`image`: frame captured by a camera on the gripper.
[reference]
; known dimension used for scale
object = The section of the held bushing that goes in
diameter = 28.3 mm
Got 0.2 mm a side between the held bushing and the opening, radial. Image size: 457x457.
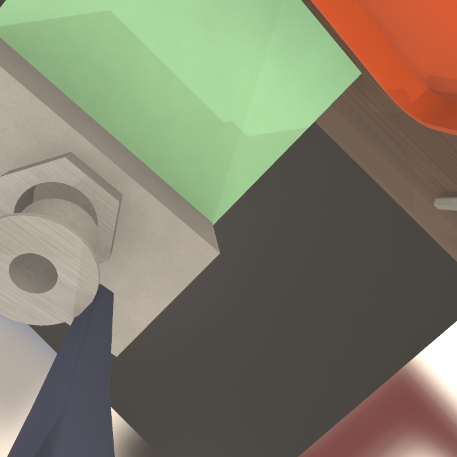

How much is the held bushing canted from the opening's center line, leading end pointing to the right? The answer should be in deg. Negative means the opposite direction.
+4
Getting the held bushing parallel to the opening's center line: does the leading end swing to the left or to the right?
left
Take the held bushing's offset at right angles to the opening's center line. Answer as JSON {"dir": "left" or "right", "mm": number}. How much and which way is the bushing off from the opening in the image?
{"dir": "right", "mm": 1.4}
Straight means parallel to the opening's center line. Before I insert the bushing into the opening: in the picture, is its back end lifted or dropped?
Dropped
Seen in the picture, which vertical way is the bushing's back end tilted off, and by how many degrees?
Down, 6°
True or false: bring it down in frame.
False
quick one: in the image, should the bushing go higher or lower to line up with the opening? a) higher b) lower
a
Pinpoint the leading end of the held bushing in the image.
(58, 236)
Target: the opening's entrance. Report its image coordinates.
(56, 221)
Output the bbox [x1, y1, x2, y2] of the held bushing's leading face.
[16, 198, 99, 270]
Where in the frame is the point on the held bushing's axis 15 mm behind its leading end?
(44, 257)
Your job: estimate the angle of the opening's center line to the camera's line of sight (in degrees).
23
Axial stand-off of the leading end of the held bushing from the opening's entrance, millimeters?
5.0 mm
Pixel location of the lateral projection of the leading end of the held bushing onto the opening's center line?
(52, 225)
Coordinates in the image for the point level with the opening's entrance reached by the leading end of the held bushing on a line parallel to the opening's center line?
(61, 231)
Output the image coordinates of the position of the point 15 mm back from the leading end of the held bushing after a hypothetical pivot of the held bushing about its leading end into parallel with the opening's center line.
(46, 252)
